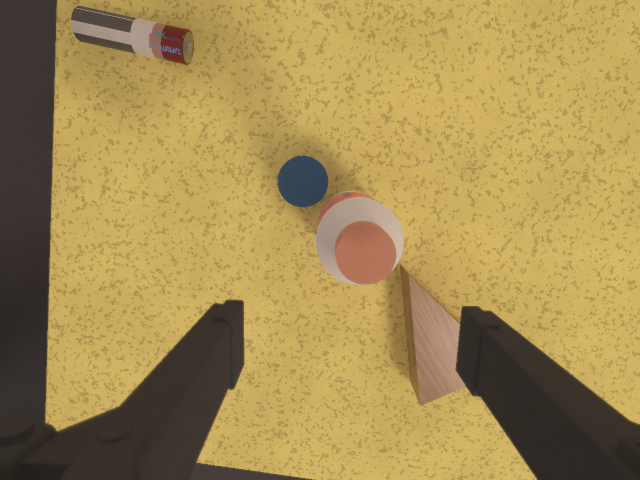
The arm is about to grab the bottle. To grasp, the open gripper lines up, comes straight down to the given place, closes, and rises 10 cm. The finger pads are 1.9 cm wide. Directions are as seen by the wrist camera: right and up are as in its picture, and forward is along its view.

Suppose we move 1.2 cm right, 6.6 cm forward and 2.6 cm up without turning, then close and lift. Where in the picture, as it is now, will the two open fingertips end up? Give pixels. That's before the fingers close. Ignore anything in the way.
[295, 248] and [434, 251]

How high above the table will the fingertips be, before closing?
9.4 cm

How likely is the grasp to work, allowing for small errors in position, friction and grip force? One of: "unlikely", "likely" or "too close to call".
likely

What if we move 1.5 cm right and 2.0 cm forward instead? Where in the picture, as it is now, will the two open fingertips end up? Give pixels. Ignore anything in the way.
[294, 320] and [478, 325]

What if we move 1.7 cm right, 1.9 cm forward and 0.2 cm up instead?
[299, 315] and [484, 320]

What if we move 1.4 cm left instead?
[200, 332] and [414, 338]

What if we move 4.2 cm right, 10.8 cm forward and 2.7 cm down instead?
[349, 334] and [463, 337]

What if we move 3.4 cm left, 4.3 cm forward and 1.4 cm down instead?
[185, 340] and [343, 345]

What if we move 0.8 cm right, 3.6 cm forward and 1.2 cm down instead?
[281, 340] and [446, 345]

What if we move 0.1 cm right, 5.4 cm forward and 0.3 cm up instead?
[269, 297] and [417, 301]

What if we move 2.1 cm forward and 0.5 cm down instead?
[255, 331] and [438, 336]
